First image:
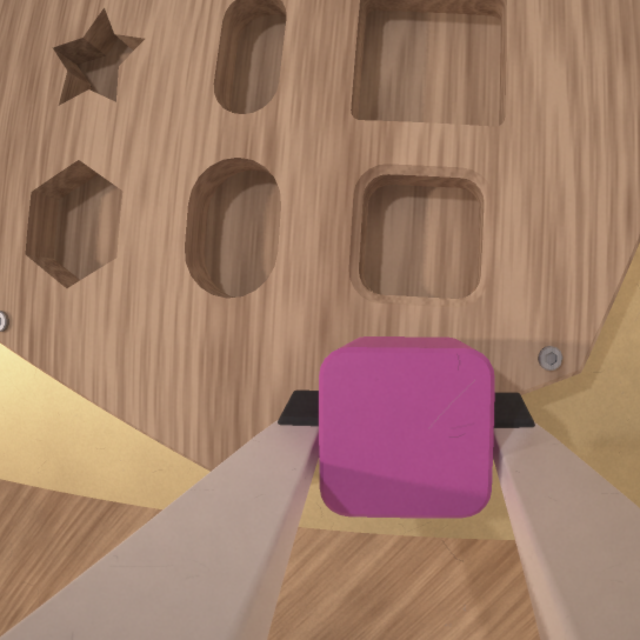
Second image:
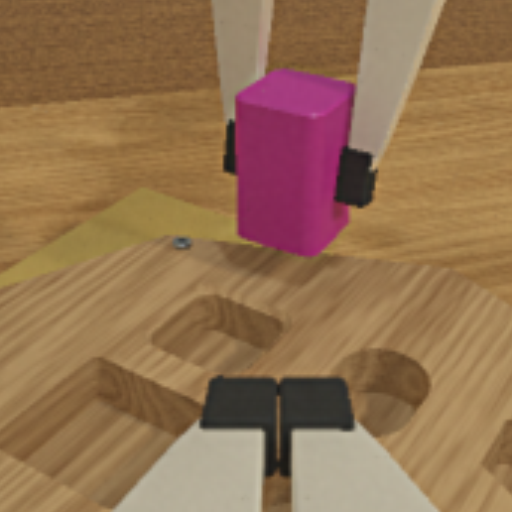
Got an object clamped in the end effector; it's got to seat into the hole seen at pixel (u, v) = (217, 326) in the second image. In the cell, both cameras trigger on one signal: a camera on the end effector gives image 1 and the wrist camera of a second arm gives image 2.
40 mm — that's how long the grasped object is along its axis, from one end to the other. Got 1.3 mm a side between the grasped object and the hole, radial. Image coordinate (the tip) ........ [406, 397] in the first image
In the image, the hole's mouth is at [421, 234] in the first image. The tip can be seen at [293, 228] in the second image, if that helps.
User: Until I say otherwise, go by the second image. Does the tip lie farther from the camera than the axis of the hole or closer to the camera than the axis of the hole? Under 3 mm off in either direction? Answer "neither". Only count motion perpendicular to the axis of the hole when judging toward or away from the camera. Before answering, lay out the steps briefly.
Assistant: Tip at [293, 228], hole at [217, 326]
Gap along the axis ≈ 12.3 mm
Pushed straight in, it lands at [291, 265]
Its miss has a component of 62.8 px farther from the camera
Scale that way ≈ 2.14 px/mm
Offset = 62.8 / 2.14 = 29.3 mm
So: farther

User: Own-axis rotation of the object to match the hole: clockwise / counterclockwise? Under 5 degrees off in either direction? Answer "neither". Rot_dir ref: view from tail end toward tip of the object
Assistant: neither

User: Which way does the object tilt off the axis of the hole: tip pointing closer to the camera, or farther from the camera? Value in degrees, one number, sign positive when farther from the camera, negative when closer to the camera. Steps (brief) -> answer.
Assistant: Tip at [293, 228]
30 mm back along its center line: [296, 127]
If it were straight, that would be at [299, 128]
The difference has a component of 0.7 px farther from the camera
At about 1.63 px/mm, that's 0.7 / 1.63 = 0.4 mm
Its tail end leans asin(0.4 / 30) = 1° that way, so its tip points closer to the camera
So: -1
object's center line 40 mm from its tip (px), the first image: [406, 435]
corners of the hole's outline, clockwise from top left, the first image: [363, 171], [485, 177], [480, 299], [356, 293]
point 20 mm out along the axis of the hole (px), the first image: [420, 222]
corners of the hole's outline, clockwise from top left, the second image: [140, 334], [204, 283], [292, 317], [233, 375]
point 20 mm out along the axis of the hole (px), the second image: [218, 260]
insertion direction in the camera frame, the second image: [-0.04, 0.85, 0.53]
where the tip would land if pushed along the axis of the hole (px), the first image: [408, 390]

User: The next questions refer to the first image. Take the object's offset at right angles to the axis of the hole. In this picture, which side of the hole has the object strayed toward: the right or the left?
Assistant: It has strayed toward the left.

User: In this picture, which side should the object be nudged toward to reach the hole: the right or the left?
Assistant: It should be nudged toward the right.
